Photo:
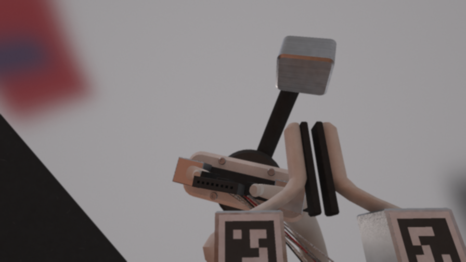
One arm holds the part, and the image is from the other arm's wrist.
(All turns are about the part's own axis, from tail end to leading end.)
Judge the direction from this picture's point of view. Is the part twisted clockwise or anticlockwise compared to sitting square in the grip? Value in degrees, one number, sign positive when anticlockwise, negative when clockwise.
4

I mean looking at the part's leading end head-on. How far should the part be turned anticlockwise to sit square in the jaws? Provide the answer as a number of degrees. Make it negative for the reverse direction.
-4

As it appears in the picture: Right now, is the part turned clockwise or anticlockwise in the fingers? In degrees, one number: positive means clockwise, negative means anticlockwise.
-4
